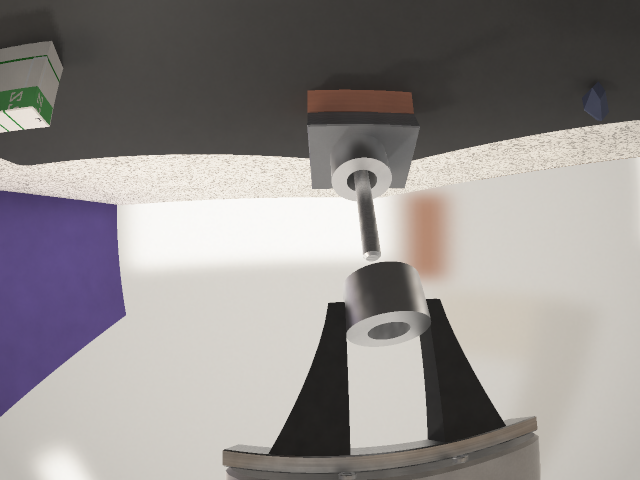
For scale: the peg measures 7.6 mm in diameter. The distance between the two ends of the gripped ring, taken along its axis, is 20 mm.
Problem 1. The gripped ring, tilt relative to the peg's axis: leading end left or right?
left
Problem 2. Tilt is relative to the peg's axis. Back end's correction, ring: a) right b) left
b
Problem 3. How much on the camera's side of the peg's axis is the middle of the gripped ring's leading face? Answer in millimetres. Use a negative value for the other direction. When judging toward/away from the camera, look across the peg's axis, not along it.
-1.6
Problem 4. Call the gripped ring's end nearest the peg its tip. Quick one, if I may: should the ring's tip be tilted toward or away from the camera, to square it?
Toward
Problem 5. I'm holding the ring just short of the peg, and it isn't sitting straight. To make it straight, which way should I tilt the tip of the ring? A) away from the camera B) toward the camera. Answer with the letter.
B
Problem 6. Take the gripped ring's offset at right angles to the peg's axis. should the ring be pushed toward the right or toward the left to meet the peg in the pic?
toward the left
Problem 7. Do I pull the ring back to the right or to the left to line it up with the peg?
left
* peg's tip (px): (372,258)
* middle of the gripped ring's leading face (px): (381,284)
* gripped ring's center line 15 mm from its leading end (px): (387,319)
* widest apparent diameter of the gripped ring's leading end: 78 px
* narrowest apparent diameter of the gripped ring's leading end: 41 px
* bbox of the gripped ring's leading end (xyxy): [342, 260, 418, 304]
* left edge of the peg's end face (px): (366,259)
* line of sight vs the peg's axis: 60 deg
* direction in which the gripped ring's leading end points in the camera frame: [-0.03, -0.74, 0.67]
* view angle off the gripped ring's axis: 58 deg
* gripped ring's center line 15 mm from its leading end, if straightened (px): (385,321)
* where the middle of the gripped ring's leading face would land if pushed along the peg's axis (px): (378,259)
